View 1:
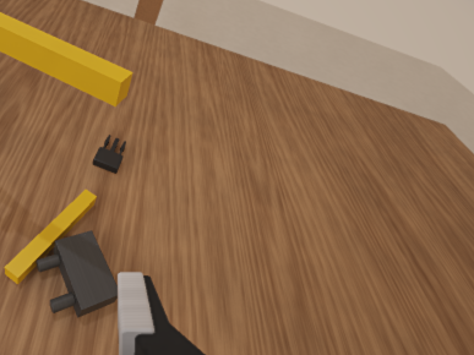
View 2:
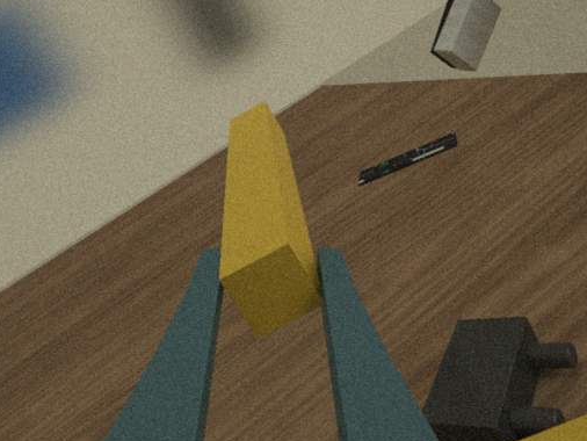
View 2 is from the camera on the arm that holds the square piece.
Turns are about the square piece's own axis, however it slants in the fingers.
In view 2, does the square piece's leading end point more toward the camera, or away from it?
away

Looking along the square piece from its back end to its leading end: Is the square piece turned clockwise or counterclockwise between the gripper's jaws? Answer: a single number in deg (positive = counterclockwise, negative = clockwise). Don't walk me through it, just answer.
29
